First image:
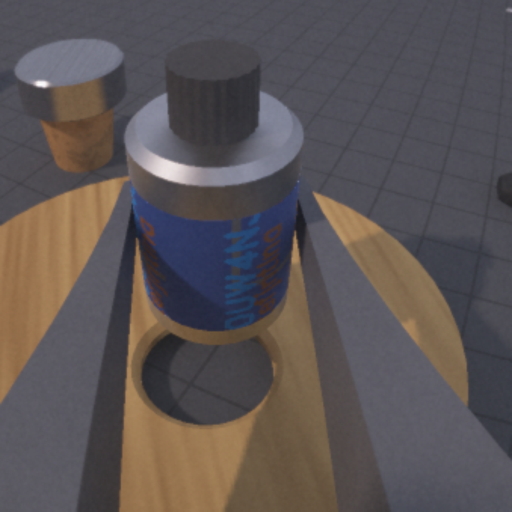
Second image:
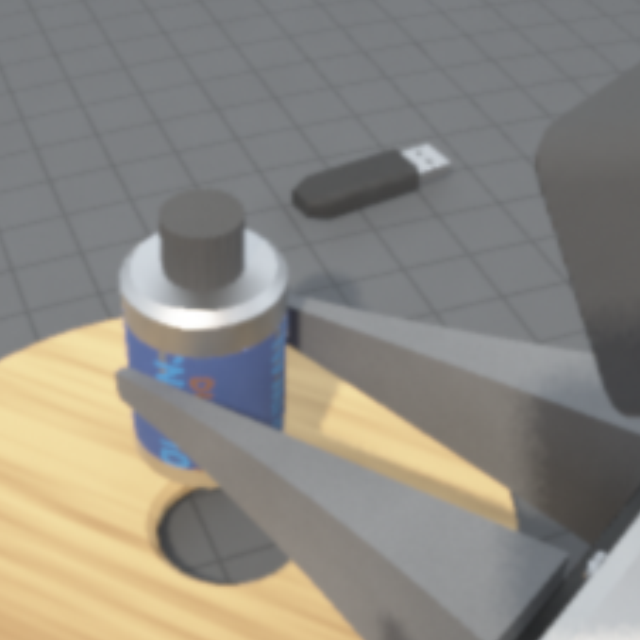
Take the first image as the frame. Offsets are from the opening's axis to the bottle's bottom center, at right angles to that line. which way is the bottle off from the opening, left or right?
right
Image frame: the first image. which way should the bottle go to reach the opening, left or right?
left
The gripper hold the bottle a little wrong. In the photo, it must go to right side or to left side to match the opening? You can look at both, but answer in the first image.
Left side
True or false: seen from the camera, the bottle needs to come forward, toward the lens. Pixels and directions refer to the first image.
True
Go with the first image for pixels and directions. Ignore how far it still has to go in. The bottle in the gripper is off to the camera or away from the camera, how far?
Away from the camera, 7.2 mm.
